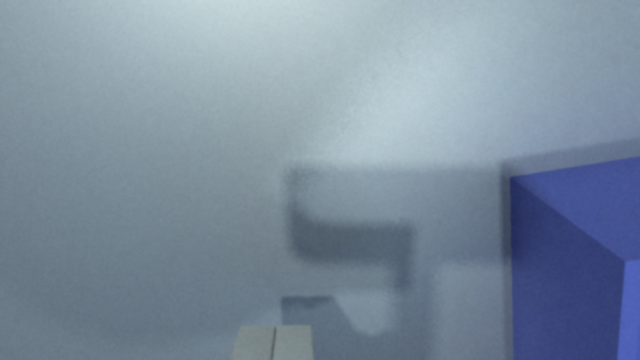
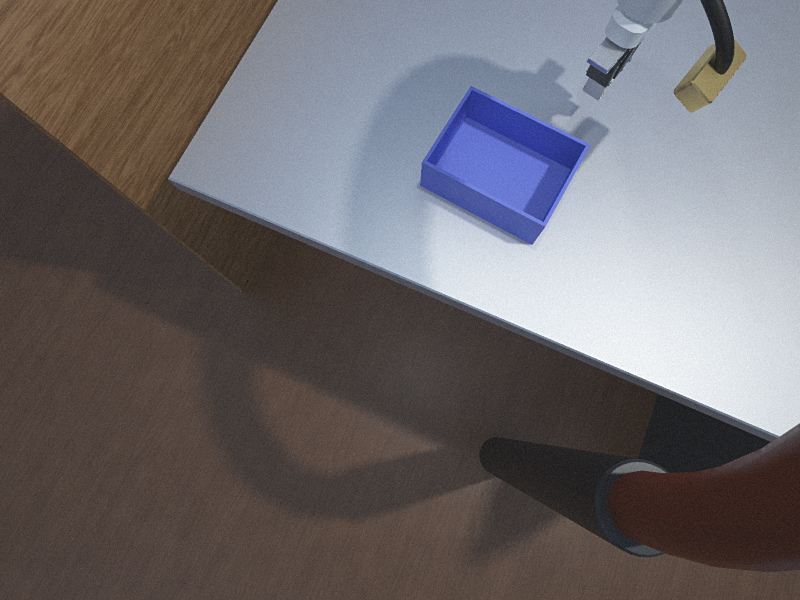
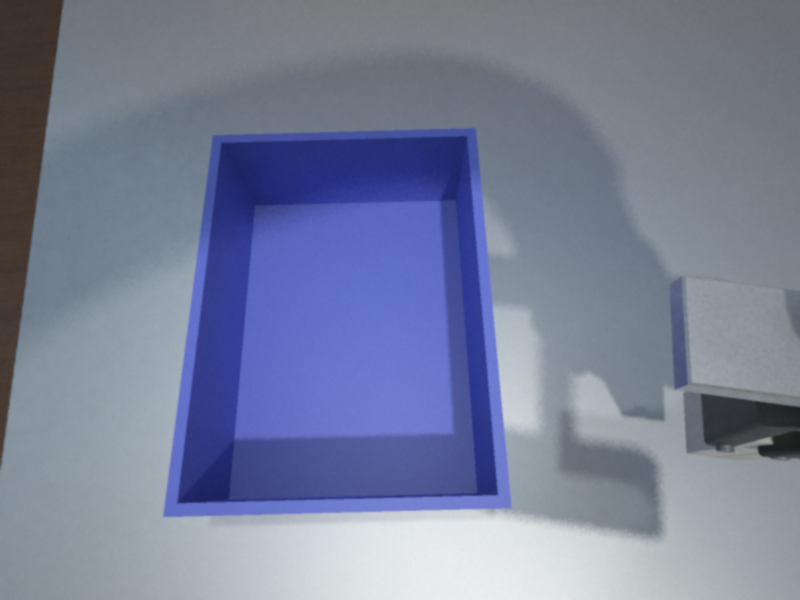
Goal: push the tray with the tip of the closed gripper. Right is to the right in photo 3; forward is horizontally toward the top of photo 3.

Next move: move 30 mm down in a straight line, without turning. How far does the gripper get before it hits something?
All the way
